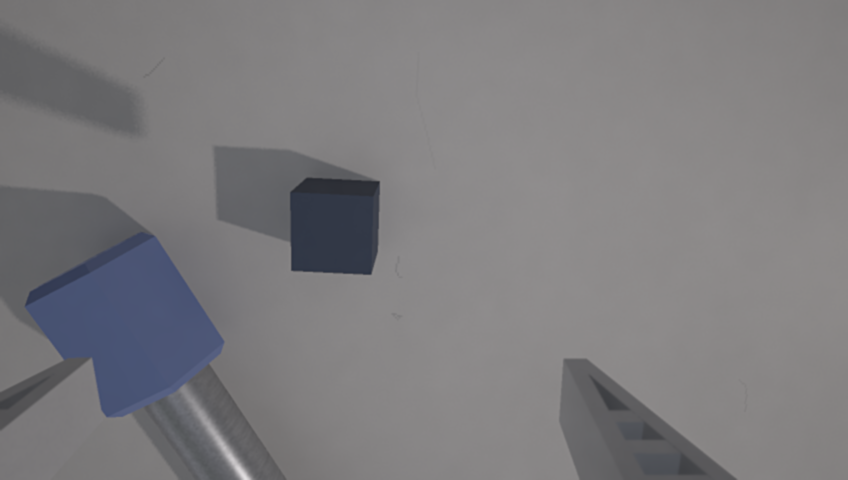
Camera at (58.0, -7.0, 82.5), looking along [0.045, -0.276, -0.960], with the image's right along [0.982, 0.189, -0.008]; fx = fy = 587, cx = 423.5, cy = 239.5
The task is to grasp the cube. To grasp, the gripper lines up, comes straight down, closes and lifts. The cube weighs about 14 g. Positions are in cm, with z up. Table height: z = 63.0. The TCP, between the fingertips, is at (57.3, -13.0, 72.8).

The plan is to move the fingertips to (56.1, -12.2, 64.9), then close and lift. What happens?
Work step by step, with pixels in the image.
Open fingertips: (199, 229) and (476, 229)
Their height above the table: 1.9 cm
Way in: clear.
The fingers overlap it by 0.6 cm from their tips.
Width at the pads: 2.4 cm
Once gripped, the pads press on it head-on.
Weight: about 14 g
Center of mass: (337, 224), 0.0 cm horizontally from the middle of where it's gripped
The pads can hold that.
Answer: It's held firmly, and lifts cleanly.
